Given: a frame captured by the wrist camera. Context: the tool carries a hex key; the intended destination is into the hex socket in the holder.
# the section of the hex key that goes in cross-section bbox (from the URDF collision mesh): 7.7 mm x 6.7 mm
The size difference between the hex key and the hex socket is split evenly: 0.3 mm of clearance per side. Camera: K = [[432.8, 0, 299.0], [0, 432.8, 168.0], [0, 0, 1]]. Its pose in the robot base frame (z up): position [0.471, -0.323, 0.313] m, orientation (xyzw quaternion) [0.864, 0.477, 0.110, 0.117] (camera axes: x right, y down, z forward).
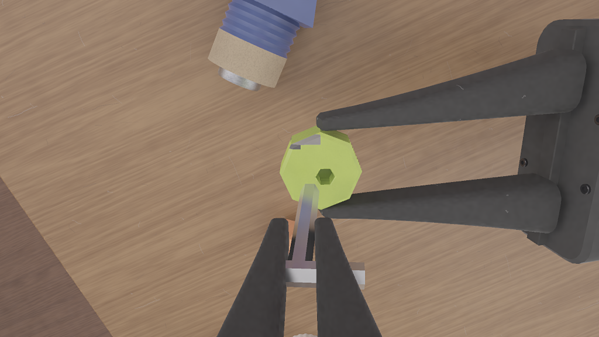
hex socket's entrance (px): (325, 177)
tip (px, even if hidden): (310, 190)
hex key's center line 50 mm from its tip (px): (299, 262)
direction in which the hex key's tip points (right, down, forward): [0.09, -0.40, 0.91]
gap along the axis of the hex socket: 11.0 mm
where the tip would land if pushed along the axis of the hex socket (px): (309, 181)
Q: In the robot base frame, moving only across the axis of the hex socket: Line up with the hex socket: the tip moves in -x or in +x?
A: +x
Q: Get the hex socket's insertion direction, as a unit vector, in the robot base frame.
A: [0.03, 0.09, -1.00]
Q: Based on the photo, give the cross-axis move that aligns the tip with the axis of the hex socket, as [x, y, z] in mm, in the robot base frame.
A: [1.9, 6.6, 0.7]
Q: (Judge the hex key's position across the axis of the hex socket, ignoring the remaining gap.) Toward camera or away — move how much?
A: 1.3 mm toward the camera.
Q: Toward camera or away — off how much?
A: 1.3 mm away from the camera.
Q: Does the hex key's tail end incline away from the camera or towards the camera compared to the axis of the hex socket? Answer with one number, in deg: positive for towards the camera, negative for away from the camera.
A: -4
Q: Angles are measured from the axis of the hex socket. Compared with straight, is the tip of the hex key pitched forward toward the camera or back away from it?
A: The tip is pitched forward toward the camera.
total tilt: 6°
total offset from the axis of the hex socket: 6.9 mm
